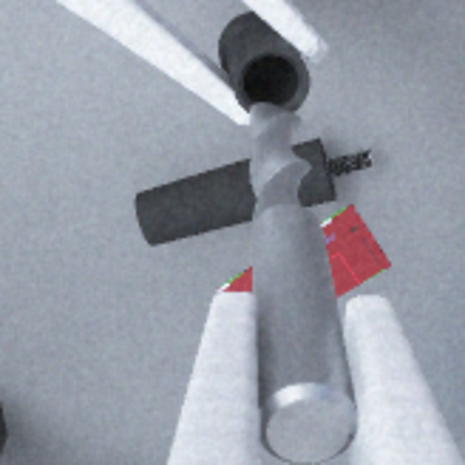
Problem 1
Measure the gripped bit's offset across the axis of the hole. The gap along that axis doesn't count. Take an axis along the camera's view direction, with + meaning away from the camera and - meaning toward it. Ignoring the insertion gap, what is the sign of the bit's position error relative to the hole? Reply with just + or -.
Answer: +
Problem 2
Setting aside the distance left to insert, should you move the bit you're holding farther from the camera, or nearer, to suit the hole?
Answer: Nearer
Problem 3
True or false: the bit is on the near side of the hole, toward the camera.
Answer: False
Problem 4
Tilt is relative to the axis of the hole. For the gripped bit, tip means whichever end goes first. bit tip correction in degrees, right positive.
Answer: -4
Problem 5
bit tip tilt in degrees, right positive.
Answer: 4
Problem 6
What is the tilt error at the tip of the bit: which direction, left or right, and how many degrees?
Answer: Right, 4°
